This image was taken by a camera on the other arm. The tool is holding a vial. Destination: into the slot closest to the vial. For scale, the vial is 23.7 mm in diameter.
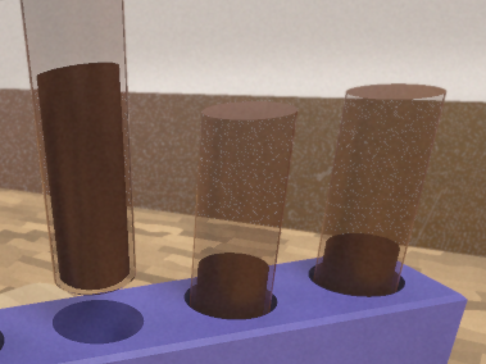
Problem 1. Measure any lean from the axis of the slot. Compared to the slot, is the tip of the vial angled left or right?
Right.
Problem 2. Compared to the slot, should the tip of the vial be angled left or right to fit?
Left.
